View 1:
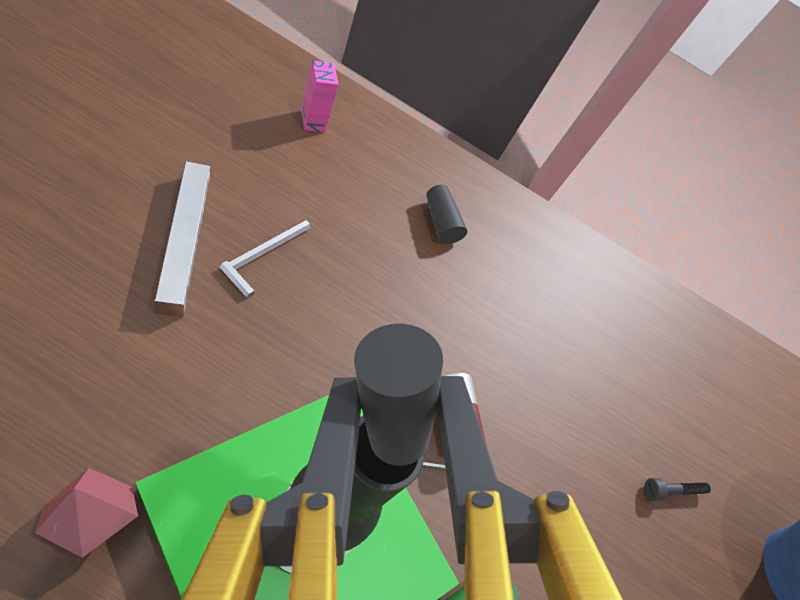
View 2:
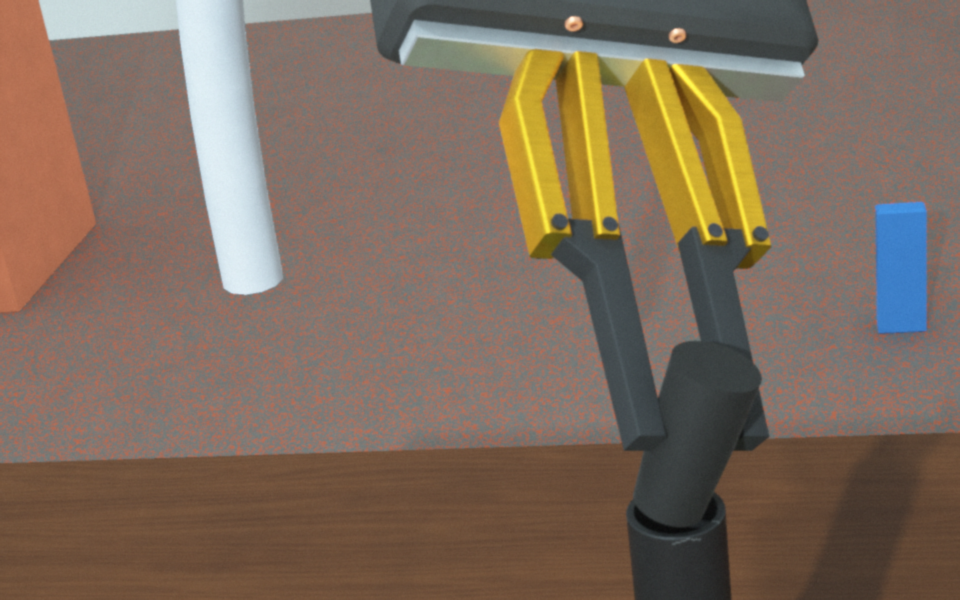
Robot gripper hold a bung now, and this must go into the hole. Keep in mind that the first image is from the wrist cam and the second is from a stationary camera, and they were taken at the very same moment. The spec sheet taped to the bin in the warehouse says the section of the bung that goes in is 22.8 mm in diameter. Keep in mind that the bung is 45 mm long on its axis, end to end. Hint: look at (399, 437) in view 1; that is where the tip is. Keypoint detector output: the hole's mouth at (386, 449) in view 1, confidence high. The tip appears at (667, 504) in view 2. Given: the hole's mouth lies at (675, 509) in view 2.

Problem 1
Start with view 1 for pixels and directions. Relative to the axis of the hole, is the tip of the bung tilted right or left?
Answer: right
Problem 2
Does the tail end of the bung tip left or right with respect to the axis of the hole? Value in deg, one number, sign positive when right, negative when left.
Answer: -18
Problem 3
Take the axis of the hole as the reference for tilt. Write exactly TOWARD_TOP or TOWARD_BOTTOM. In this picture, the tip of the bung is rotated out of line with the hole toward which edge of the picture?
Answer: TOWARD_BOTTOM
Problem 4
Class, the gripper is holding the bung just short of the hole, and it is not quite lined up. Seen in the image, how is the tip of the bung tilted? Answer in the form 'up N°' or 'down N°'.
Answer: down 9°
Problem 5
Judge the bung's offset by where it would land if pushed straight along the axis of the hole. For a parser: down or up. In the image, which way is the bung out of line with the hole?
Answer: up
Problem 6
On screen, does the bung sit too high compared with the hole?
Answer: Yes
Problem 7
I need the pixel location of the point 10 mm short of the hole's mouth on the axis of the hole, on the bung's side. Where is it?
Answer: (395, 439)
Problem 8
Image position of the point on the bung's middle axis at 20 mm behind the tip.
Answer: (399, 406)
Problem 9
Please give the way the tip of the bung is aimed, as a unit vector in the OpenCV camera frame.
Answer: [0.01, 0.65, 0.76]
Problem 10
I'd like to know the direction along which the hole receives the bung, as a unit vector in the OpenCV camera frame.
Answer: [-0.31, 0.51, 0.81]
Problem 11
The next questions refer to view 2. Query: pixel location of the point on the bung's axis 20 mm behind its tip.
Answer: (688, 444)
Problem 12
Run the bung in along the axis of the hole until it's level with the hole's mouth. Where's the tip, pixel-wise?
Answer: (668, 517)
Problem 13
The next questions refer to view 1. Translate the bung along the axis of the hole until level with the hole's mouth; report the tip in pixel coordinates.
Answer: (395, 441)
